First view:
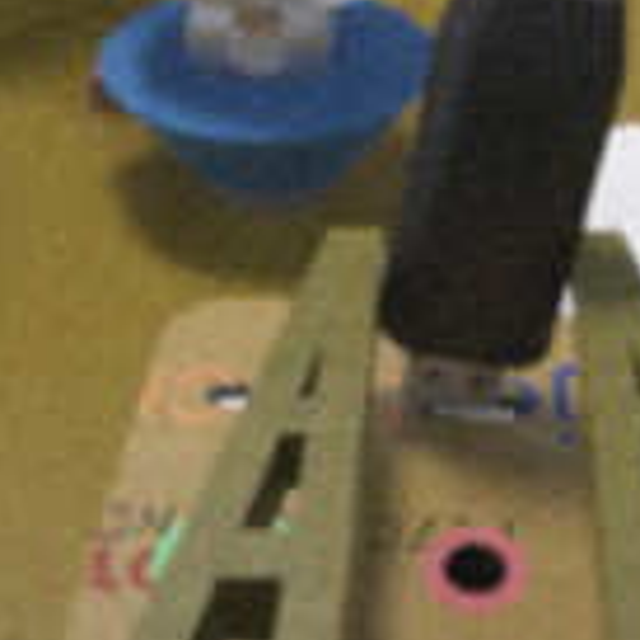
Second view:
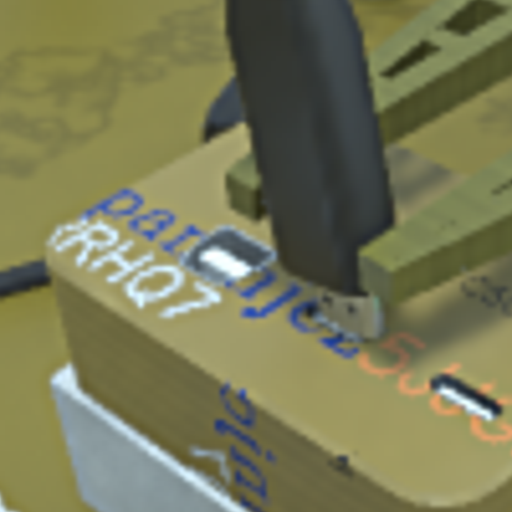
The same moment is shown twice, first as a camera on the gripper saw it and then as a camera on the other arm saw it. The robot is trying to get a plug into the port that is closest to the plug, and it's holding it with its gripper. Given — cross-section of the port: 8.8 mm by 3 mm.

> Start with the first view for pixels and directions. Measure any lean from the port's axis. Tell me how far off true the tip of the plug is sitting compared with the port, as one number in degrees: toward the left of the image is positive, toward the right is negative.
8.1°
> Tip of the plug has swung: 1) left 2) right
1
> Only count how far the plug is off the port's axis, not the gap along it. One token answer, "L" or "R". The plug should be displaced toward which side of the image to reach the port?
R
